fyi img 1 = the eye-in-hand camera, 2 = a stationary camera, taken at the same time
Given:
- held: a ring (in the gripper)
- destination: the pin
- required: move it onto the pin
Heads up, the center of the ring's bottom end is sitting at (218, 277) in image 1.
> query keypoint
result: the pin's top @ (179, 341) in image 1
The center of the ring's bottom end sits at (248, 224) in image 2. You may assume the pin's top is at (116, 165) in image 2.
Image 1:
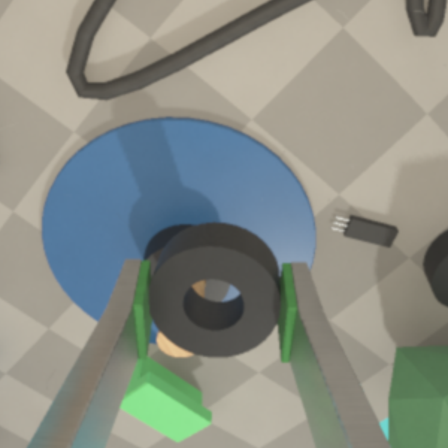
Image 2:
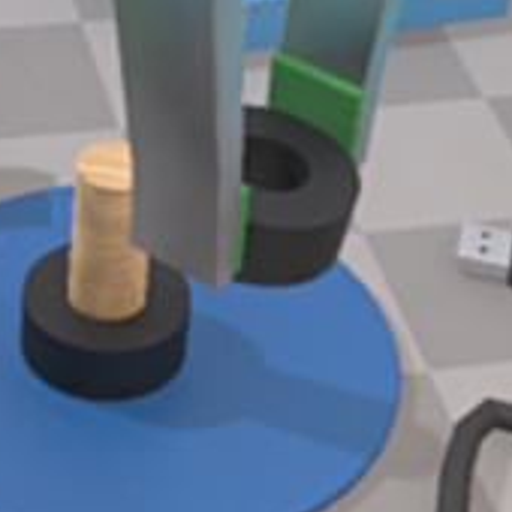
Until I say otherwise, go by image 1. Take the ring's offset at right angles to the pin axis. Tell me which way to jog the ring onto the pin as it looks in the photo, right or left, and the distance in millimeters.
Left, 10.7 millimeters

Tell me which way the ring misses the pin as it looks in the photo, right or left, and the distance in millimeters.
Right, 10.7 millimeters

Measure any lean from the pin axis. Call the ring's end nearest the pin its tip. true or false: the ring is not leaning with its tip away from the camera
false

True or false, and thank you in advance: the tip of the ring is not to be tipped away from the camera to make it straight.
True

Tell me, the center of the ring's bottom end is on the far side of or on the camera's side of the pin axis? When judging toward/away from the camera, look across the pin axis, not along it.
camera's side

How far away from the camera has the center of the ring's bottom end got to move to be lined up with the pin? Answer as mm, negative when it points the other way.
39.4

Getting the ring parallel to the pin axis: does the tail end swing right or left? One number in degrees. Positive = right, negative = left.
5

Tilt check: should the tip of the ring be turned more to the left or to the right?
left
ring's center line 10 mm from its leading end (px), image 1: (214, 297)
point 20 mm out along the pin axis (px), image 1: (175, 385)
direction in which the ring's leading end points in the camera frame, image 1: [0.14, -0.44, 0.89]
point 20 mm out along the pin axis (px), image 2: (121, 82)
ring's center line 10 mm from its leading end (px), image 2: (261, 181)
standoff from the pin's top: 13.4 mm
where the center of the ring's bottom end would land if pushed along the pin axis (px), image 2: (242, 280)
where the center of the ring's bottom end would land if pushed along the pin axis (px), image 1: (218, 250)
